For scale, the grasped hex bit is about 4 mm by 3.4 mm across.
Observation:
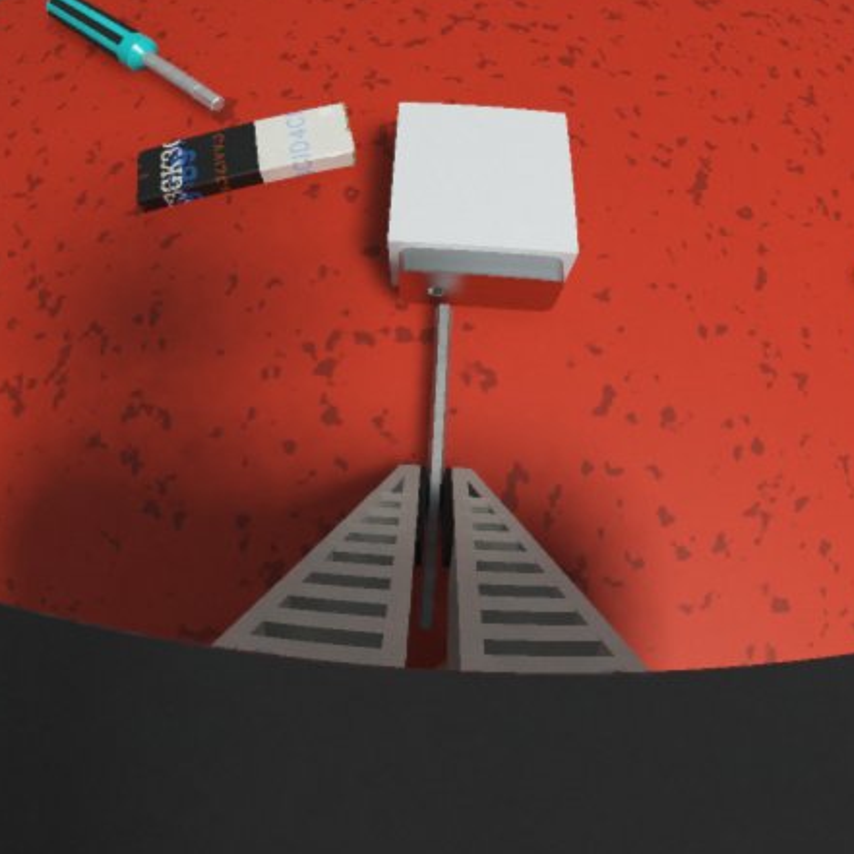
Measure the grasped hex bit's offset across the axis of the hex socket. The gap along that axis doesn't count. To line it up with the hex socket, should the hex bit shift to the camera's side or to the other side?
the camera's side
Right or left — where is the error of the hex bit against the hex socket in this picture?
Right
